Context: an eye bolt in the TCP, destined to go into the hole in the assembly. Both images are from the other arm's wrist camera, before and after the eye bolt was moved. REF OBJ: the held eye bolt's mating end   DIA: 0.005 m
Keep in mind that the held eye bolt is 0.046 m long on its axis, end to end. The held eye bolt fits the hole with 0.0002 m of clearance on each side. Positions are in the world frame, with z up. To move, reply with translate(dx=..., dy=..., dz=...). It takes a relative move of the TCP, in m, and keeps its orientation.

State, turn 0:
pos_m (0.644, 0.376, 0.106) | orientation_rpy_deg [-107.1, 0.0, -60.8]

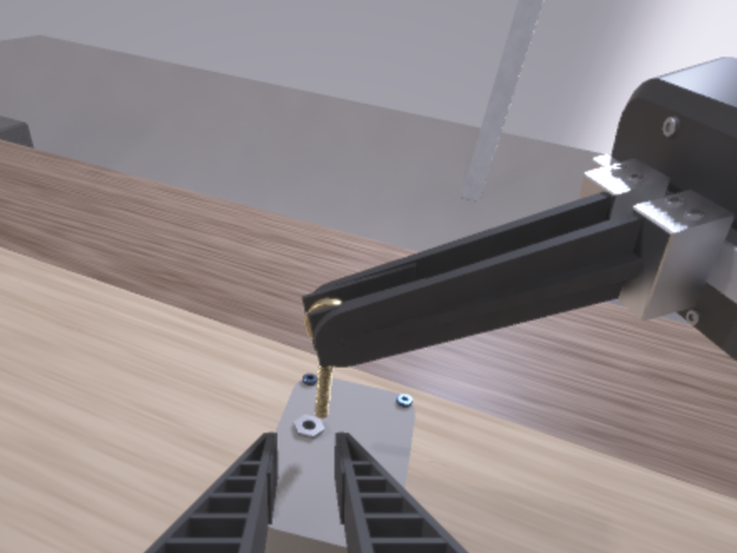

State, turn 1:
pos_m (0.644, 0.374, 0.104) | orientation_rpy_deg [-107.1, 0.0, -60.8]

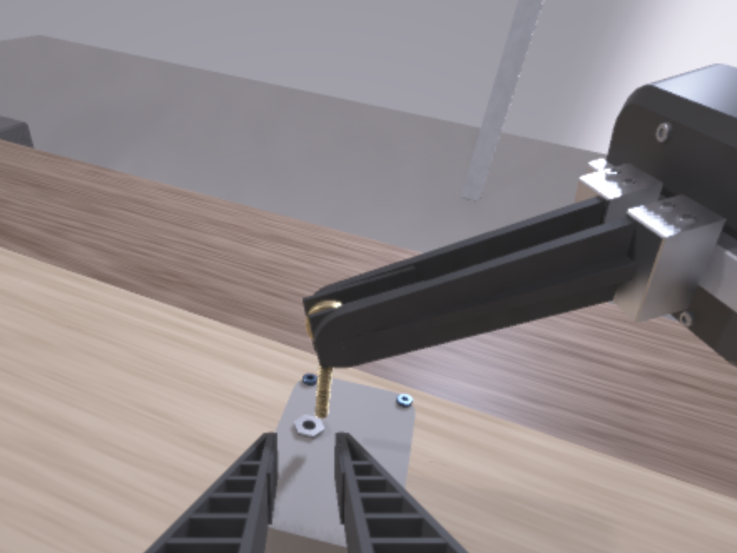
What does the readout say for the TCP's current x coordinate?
0.644
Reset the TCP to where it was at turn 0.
translate(dx=0.000, dy=0.002, dz=0.002)
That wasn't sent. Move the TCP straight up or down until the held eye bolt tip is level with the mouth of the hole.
translate(dx=0.000, dy=0.000, dz=-0.008)
